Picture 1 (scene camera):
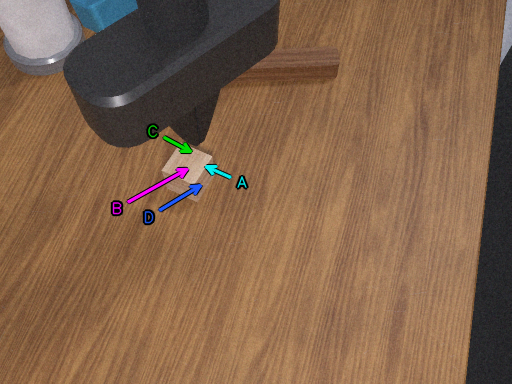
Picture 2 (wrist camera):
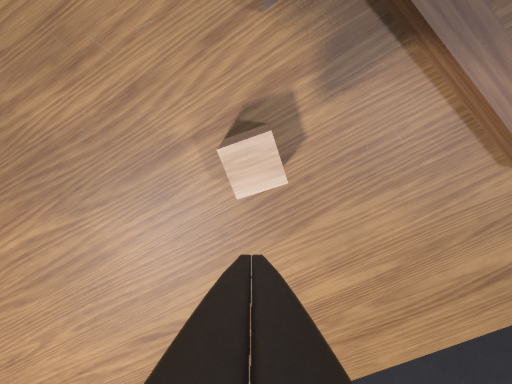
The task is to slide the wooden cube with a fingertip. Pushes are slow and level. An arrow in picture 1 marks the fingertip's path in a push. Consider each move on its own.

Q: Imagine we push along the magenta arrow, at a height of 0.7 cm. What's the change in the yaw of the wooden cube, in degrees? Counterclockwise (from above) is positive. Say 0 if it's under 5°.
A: -46

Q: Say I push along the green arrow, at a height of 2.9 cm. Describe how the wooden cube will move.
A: It slides, and turns clockwise by about 25° (seen from above).
